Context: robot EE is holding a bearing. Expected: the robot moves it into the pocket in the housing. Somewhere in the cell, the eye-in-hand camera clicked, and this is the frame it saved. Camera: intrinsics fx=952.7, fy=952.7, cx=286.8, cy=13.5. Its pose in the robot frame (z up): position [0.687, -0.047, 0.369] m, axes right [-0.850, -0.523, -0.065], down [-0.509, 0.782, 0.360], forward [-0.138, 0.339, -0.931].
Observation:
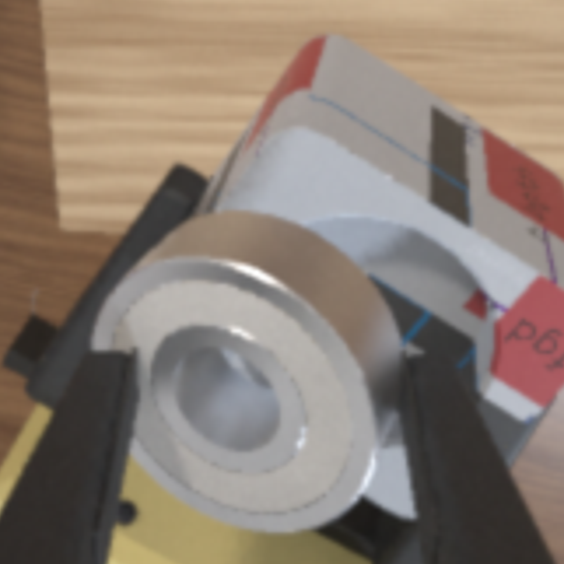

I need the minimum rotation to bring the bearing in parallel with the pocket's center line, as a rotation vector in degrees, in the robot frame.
[6, -12, -1]
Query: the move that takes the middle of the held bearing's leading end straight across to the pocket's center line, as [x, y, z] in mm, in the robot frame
[-16.0, -0.2, 1.5]
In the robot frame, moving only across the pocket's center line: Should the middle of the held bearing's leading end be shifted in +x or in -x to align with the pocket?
-x
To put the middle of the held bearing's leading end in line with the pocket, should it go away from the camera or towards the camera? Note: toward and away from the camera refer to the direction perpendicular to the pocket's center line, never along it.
Away
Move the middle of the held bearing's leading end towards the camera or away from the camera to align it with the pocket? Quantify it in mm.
Away, 6 mm
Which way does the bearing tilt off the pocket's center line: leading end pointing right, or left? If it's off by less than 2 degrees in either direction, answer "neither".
Right
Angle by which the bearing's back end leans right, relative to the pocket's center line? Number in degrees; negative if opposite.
-13
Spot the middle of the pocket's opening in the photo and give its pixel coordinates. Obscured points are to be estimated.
(359, 336)
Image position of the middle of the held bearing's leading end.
(265, 341)
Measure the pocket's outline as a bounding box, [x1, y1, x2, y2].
[231, 220, 494, 443]
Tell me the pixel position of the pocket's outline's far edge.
(338, 439)
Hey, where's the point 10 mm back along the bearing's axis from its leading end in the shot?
(238, 381)
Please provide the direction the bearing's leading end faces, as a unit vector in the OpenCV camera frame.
[0.37, -0.27, 0.89]
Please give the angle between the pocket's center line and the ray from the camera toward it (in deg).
37 degrees
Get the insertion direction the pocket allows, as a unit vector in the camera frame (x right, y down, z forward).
[0.15, -0.31, 0.94]
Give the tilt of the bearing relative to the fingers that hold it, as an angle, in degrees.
22 degrees
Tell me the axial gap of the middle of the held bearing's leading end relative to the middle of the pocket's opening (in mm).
14 mm
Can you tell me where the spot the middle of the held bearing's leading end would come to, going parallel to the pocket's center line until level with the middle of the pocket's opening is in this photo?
(279, 287)
